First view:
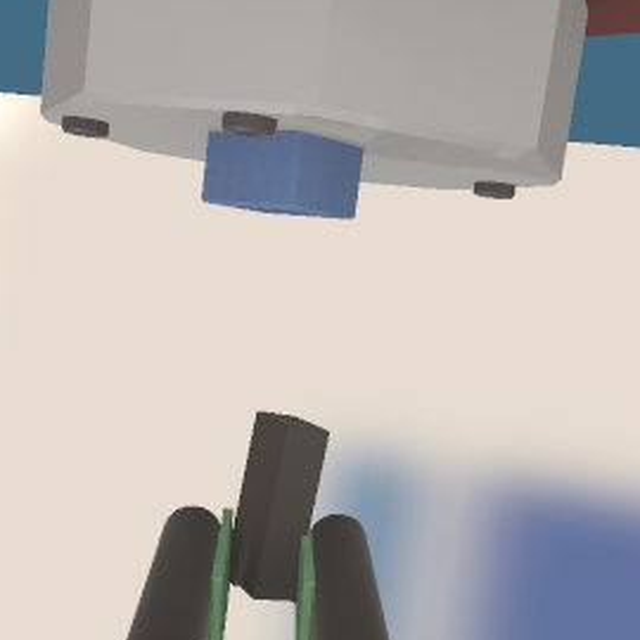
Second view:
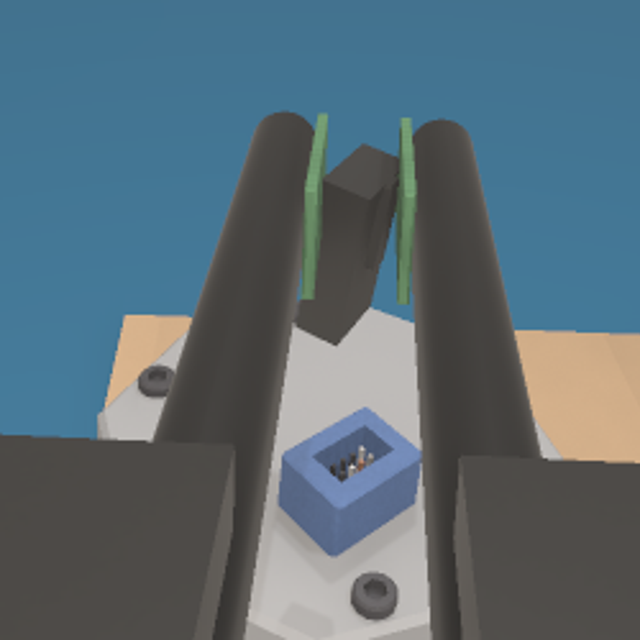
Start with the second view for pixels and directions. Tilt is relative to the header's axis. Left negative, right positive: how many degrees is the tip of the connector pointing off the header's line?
-5°

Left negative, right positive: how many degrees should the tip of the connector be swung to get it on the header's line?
5°

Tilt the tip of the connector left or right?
Right

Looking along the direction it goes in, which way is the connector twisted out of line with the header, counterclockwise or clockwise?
It's twisted 21° counterclockwise out of line.

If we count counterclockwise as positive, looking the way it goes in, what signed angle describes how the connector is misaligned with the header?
21°

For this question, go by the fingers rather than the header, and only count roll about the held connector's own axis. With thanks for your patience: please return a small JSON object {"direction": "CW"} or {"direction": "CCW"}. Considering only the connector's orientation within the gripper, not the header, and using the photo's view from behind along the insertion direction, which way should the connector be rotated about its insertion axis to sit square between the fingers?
{"direction": "CCW"}

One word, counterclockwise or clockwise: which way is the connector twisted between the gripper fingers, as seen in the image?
clockwise

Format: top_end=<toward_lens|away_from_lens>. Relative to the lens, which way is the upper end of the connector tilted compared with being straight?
top_end=toward_lens

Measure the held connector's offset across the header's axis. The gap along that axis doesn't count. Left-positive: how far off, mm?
5 mm

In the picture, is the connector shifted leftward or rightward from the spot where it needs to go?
It's shifted leftward.

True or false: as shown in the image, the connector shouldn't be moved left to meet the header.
True

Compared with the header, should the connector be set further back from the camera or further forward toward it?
Further back

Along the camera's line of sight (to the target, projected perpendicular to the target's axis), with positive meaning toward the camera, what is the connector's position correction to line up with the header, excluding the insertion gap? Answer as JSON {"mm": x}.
{"mm": -6}
